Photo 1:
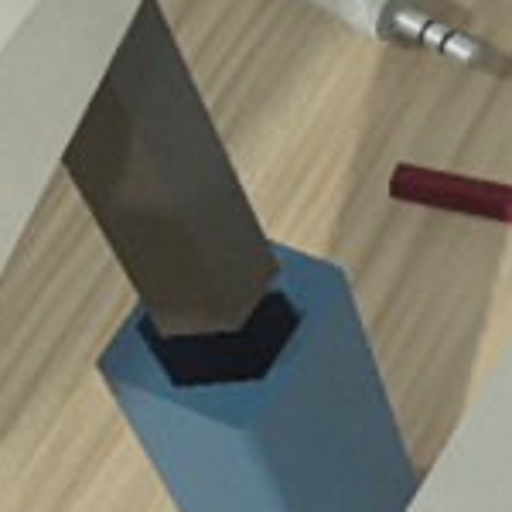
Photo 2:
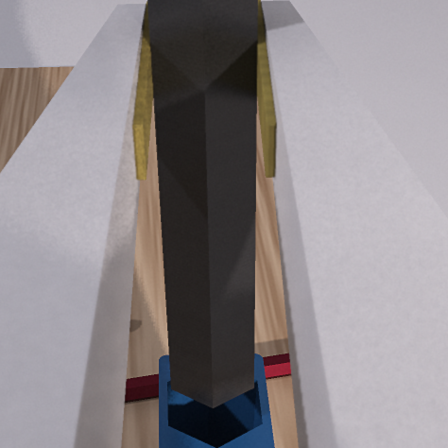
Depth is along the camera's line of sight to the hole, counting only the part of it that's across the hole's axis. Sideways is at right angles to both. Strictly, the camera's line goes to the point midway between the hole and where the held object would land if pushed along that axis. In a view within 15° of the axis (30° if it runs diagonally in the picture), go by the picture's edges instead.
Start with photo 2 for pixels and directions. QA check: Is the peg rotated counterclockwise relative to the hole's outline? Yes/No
No
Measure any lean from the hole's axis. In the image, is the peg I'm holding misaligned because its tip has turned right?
Yes
